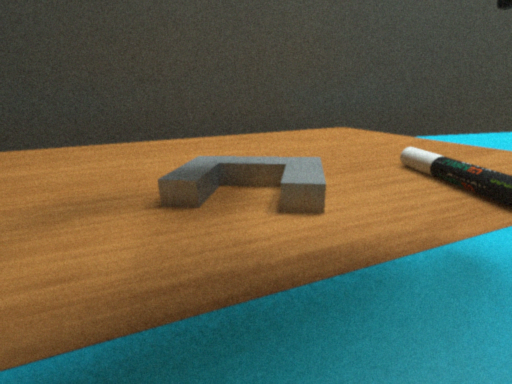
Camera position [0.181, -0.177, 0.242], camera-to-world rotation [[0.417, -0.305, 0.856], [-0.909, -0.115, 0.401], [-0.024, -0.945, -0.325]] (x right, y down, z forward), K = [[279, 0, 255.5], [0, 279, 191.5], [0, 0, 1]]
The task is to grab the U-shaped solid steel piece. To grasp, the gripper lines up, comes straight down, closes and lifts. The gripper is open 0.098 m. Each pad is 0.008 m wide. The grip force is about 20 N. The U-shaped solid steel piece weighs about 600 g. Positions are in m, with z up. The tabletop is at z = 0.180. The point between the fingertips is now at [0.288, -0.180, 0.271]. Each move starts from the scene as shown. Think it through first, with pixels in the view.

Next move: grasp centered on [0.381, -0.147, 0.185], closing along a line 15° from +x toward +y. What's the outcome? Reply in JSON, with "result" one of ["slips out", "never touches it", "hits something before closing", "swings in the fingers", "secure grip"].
Open fingertips: [344, 202] and [329, 162]
Their height above the table: 0.005 m
Way in: clear.
Between the pads: nothing. They close 0.007 m to the side of it.
Answer: {"result": "never touches it"}

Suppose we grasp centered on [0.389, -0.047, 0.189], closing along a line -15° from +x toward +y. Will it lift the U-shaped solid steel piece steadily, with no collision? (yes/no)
Open fingertips: [174, 171] and [256, 151]
Their height above the table: 0.009 m
Way in: clear.
The fingers overlap it by 0.008 m from their tips.
They only catch its edge, so the first finger pushes it aside.
Answer: no

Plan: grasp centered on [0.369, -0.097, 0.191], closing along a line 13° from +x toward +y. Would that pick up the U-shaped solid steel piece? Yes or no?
Open fingertips: [250, 188] and [274, 155]
Their height above the table: 0.011 m
Way in: clear.
The fingers overlap it by 0.006 m from their tips.
Width at the pads: 0.024 m
Once gripped, the pads press on it head-on.
Weight: about 600 g
Center of mass: [251, 176], 0.018 m horizontally from the middle of where it's gripped
The pads can hold that.
Answer: Yes
